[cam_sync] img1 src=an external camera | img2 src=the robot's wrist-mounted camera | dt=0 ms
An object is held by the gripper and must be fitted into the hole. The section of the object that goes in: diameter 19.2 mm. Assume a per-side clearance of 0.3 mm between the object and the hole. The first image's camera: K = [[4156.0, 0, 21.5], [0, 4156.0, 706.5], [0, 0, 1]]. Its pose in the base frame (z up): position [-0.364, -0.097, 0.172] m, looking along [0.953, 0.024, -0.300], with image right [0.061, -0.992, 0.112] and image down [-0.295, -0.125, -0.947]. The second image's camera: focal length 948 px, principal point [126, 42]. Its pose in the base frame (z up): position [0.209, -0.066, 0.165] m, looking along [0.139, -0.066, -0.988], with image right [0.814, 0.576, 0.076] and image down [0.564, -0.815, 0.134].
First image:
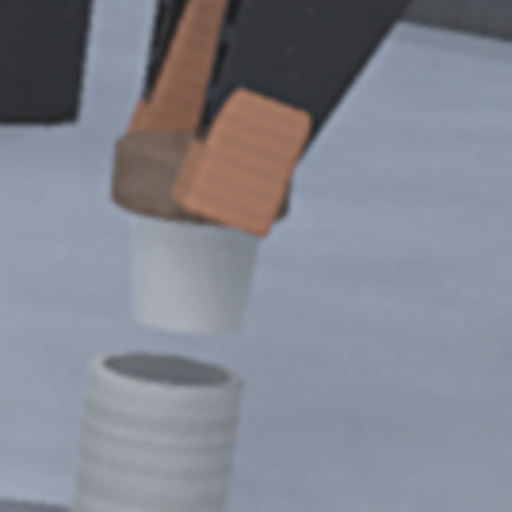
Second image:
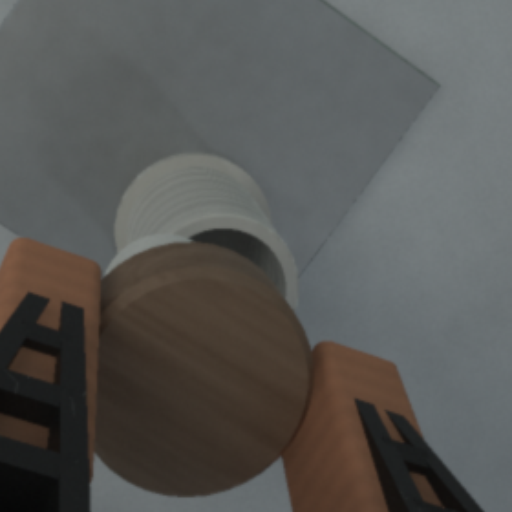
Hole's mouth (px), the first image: [166, 369]
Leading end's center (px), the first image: [187, 321]
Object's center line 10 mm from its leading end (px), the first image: [194, 256]
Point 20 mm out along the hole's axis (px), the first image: [182, 242]
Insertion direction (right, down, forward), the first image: [-0.11, 0.95, 0.30]
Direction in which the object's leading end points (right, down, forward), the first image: [-0.09, 0.96, 0.28]
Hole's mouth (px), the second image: [220, 292]
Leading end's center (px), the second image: [161, 293]
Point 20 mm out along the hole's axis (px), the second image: [247, 353]
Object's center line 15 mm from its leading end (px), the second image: [179, 340]
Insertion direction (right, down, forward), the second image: [-0.08, -0.13, 0.99]
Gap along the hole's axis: 10.1 mm
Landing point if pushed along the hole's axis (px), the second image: [154, 266]
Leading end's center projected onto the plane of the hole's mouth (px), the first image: [179, 387]

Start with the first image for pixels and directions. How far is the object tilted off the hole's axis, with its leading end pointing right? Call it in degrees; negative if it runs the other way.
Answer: 1

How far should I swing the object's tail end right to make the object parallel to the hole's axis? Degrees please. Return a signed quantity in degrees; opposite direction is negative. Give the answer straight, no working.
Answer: 1

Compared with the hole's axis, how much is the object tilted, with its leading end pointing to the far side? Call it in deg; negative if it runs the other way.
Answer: -1

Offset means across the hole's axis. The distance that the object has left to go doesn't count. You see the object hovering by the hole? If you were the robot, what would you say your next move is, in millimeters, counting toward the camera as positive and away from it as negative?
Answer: -10.7 mm

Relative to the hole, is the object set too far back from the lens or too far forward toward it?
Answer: Too far forward toward the lens, 10.7 mm.

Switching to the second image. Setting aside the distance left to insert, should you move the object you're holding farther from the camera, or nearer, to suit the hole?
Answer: Farther

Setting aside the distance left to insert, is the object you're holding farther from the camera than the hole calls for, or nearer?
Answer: Nearer
